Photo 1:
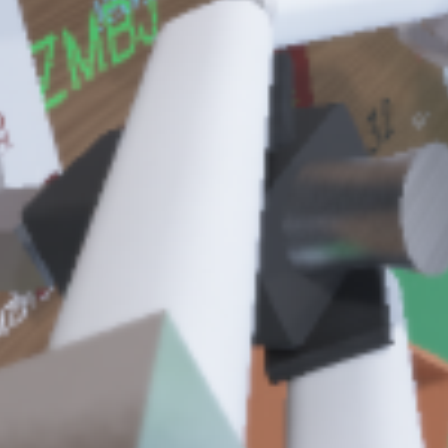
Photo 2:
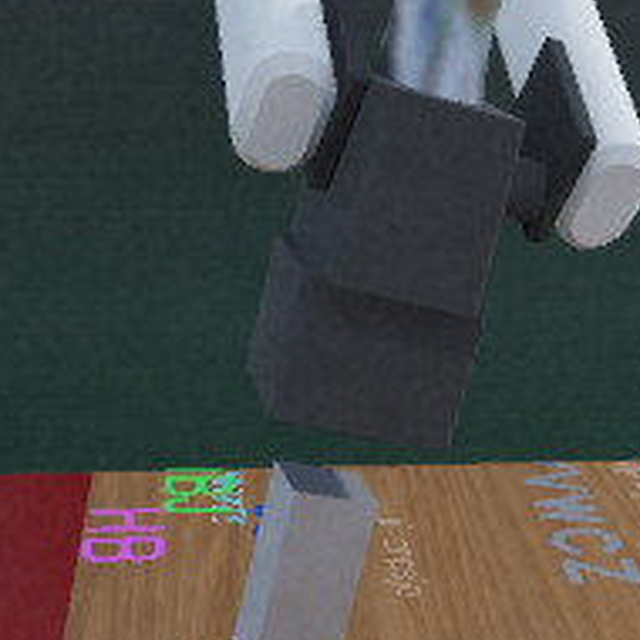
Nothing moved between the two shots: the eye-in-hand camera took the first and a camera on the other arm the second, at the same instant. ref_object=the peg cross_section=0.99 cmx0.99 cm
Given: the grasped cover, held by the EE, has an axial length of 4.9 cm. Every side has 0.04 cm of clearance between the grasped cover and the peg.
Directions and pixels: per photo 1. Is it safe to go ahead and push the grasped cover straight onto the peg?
No. Roll the grasped cover 4° anticlockwise, as seen from its rear end. Then guide it straight on.
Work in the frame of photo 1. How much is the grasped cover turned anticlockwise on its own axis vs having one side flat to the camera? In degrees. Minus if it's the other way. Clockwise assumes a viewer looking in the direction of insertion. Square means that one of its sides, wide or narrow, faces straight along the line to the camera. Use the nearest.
33
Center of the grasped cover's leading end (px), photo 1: x=99, y=232
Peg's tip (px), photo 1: x=53, y=235
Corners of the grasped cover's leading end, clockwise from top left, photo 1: x=15, y=212, x=110, y=125, x=171, y=249, x=86, y=348
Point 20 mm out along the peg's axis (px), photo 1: x=163, y=226
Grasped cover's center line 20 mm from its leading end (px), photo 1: x=217, y=223
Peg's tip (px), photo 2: x=326, y=481
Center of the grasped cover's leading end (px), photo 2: x=344, y=409
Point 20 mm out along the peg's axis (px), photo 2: x=370, y=310
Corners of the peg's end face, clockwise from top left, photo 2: x=275, y=459, x=356, y=472, x=379, y=504, x=294, y=491
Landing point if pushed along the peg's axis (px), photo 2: x=326, y=481
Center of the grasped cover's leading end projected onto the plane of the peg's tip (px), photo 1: x=54, y=235
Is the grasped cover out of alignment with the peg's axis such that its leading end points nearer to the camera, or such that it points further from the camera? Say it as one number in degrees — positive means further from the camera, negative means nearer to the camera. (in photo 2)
0
